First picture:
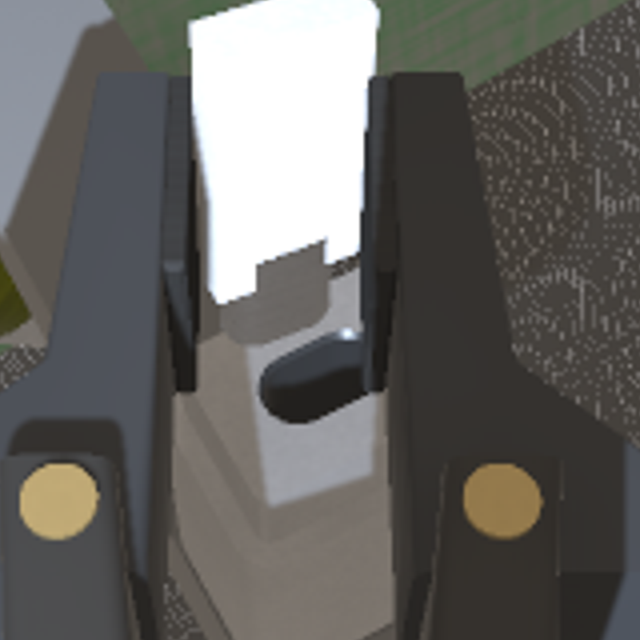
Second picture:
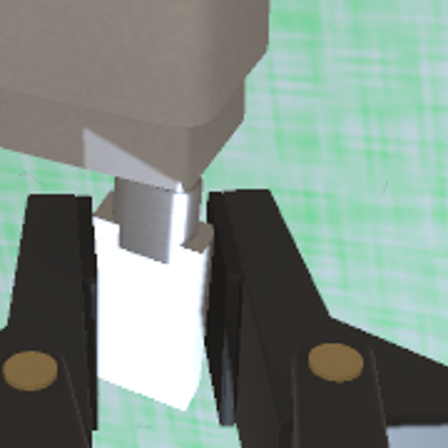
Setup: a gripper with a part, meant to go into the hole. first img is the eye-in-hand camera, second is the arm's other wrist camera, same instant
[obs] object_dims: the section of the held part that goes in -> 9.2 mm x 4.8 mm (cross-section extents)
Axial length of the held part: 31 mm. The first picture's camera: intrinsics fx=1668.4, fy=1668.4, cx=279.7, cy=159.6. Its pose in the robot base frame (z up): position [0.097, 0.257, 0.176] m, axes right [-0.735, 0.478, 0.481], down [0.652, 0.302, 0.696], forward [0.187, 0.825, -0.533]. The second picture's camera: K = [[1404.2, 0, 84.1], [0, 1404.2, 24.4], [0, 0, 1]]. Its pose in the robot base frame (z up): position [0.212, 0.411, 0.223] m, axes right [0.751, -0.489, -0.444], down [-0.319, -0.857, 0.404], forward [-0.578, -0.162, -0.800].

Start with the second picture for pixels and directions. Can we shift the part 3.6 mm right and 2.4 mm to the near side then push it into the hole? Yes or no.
No. That move goes the wrong way. Swing the part's back end 3 degrees right and 9 degrees to the near side, pivoting on its tip. Move the part 3.6 mm left and 2.4 mm to the near side. Then guide it straight in.
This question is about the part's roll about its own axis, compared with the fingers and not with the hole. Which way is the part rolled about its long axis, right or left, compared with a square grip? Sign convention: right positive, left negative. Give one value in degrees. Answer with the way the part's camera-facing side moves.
-28
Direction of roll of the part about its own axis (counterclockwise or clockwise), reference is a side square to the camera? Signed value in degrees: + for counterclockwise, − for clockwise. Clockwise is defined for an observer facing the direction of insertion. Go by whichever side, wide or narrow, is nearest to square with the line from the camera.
20
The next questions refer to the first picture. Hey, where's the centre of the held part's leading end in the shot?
[275, 316]
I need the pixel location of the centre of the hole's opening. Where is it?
[322, 376]
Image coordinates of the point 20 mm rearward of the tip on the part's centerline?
[281, 135]
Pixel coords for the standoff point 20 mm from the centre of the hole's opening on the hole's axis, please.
[322, 241]
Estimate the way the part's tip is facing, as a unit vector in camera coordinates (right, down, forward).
[-0.02, 0.72, 0.69]
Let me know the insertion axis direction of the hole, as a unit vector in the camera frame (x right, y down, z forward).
[0.02, 0.60, 0.80]
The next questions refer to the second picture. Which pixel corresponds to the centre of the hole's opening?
[122, 130]
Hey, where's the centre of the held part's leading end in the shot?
[159, 171]
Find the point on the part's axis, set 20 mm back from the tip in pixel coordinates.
[147, 309]
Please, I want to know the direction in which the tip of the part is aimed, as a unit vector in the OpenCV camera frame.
[0.03, -0.81, -0.58]
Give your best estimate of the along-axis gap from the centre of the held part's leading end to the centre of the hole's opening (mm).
6.2
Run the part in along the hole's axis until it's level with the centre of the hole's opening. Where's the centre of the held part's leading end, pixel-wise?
[159, 118]
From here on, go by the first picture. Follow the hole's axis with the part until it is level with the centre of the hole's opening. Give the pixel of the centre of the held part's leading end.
[277, 354]
